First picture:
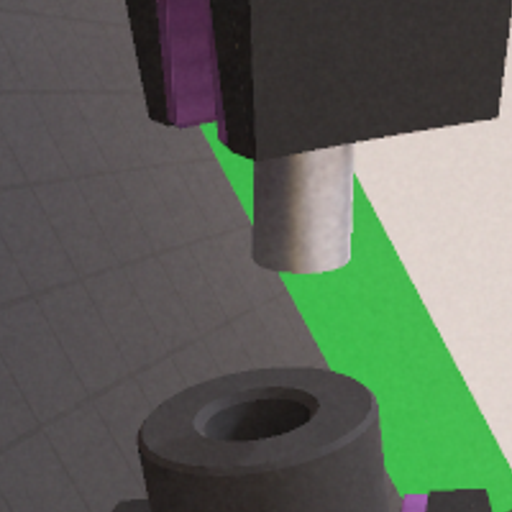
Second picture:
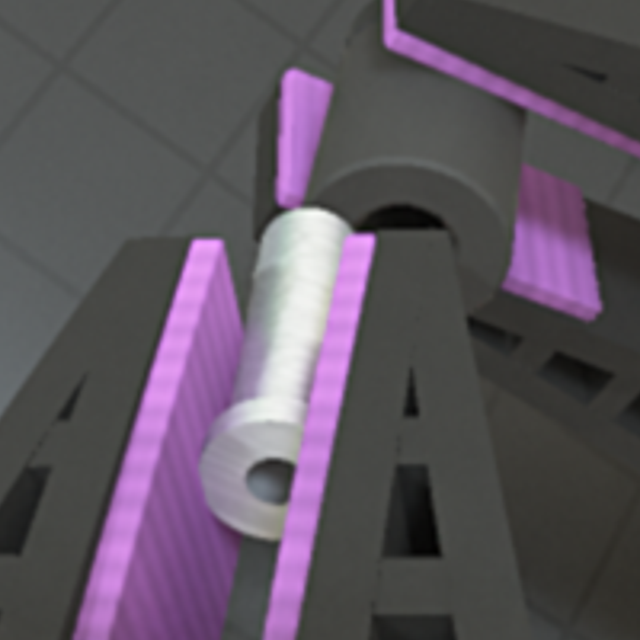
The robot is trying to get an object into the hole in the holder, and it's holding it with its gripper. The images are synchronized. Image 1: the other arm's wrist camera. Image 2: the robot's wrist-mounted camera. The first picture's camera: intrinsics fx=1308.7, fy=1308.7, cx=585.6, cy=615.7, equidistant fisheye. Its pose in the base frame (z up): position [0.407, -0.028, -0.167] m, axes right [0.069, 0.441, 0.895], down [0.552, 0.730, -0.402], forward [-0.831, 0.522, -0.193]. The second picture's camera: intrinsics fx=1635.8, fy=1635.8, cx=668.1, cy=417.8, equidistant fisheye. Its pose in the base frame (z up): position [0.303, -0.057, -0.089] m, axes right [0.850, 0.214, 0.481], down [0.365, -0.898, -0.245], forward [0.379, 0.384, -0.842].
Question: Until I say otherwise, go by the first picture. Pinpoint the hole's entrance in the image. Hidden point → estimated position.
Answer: (256, 413)

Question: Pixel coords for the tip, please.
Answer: (301, 257)

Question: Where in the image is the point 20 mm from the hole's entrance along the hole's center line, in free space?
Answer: (218, 122)

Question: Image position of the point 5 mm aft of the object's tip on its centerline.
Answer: (303, 188)

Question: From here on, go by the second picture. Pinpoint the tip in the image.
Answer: (309, 250)

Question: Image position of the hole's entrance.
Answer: (403, 248)

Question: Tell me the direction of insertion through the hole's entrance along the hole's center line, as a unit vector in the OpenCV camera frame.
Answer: [-0.01, -0.71, 0.71]

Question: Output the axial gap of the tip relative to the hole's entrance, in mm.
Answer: 8

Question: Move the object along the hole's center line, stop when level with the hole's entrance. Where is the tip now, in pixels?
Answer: (327, 179)

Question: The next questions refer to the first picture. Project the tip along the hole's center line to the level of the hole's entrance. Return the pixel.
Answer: (313, 365)

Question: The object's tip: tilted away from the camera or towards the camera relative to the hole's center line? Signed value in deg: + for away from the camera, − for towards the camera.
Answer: 2.2

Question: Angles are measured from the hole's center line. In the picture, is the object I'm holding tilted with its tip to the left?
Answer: Yes

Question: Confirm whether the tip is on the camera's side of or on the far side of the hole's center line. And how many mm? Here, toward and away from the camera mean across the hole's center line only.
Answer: 7 mm to the far side

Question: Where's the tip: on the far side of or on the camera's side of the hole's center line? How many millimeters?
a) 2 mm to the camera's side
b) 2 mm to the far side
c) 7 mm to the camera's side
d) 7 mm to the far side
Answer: d
